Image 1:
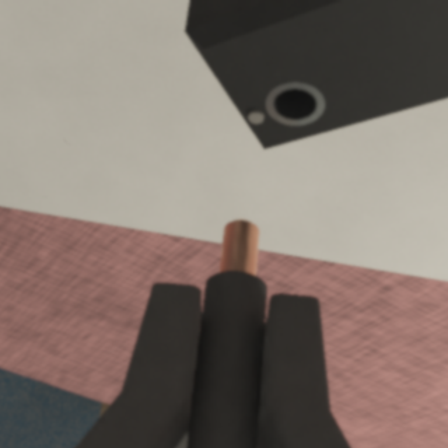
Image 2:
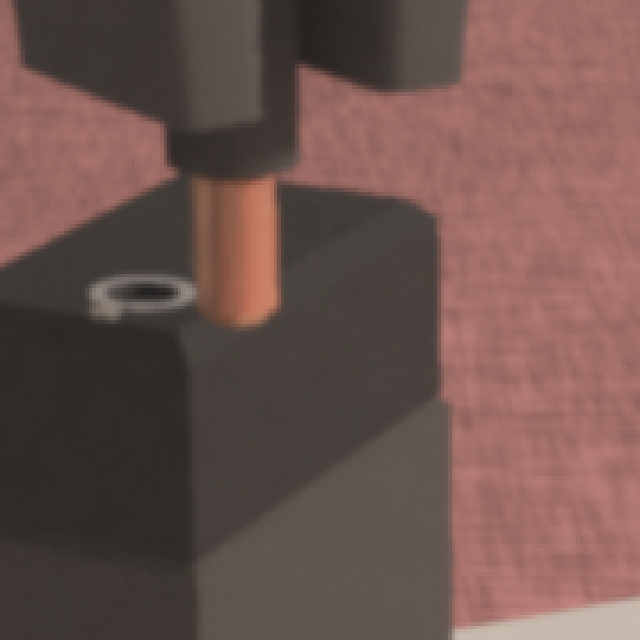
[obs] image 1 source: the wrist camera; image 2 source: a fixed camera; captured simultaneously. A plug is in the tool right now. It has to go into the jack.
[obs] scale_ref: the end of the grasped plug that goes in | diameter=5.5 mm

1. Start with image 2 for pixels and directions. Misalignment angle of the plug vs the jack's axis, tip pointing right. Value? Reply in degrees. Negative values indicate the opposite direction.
0

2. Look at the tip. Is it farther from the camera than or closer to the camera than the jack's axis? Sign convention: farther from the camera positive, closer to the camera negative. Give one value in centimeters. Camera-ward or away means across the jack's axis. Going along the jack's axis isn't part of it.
-2.10

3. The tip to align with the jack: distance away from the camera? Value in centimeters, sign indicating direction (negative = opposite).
2.10

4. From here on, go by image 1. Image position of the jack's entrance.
[295, 104]

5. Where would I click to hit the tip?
[242, 226]

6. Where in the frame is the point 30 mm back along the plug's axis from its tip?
[225, 406]

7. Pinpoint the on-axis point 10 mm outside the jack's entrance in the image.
[291, 163]

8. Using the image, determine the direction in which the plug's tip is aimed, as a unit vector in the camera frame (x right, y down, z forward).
[0.09, -0.88, 0.48]

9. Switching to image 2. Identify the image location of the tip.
[236, 316]

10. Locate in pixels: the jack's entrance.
[142, 293]

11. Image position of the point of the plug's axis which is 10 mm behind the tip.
[233, 175]

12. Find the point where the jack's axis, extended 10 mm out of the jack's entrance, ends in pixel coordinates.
[139, 163]

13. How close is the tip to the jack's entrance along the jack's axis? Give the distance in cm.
0.50 cm

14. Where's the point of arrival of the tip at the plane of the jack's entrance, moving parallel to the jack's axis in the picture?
[238, 386]

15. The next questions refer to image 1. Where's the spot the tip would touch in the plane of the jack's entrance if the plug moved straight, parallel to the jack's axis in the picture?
[244, 200]
